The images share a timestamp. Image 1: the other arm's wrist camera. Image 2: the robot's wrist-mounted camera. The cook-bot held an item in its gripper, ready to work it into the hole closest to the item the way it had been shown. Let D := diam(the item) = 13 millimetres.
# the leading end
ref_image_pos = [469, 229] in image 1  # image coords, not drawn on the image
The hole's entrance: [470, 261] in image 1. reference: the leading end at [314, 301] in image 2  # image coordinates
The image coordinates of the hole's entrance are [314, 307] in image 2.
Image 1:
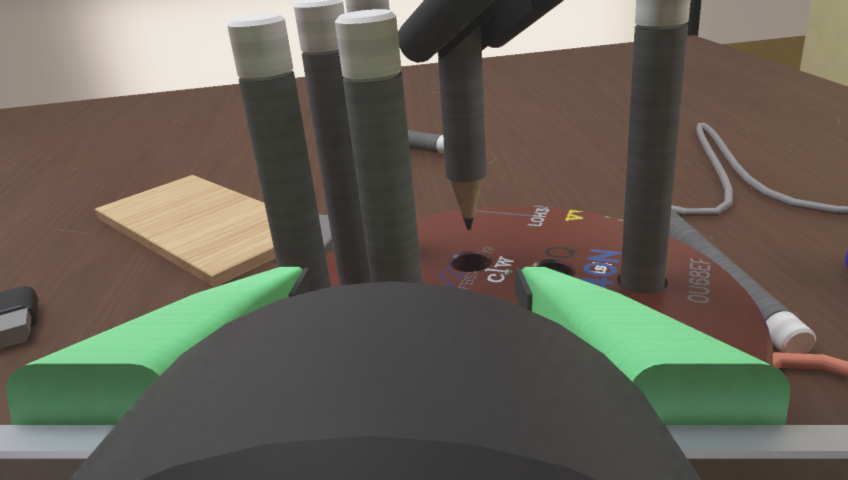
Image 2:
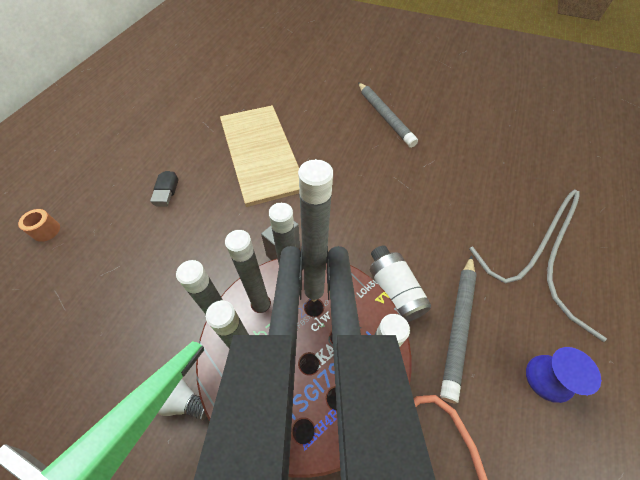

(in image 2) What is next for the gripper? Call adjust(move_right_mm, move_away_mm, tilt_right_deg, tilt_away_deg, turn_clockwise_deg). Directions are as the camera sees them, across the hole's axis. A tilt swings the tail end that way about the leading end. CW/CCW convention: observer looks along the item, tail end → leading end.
adjust(0.0, 0.1, 0, 0, 0)
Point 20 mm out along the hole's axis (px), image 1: [467, 207]
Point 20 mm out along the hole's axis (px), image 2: [314, 296]
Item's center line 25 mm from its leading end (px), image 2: [314, 286]
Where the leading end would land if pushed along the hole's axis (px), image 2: [314, 307]
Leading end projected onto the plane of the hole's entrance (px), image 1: [470, 261]
